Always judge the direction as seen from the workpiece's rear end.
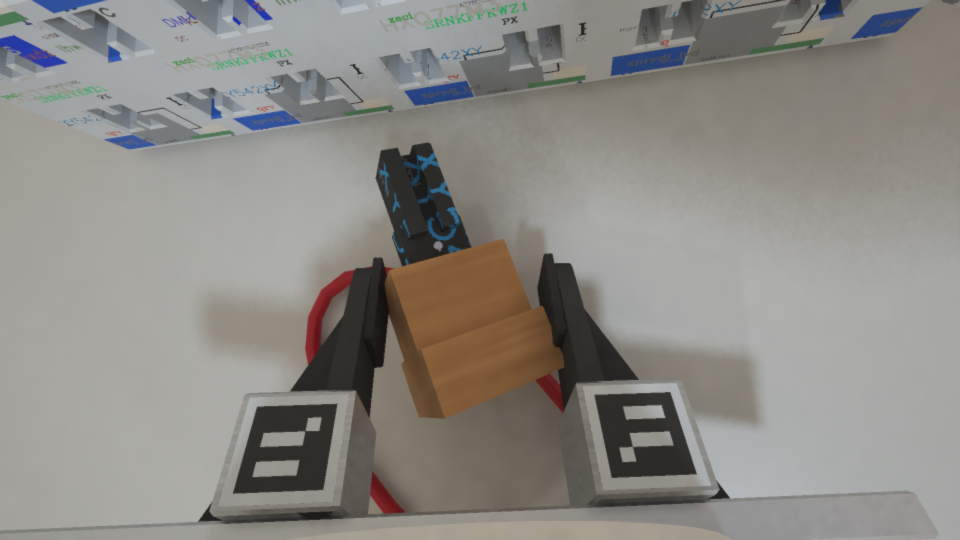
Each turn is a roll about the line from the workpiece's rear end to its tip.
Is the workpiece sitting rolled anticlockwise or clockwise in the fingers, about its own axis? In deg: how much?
Clockwise, 17°
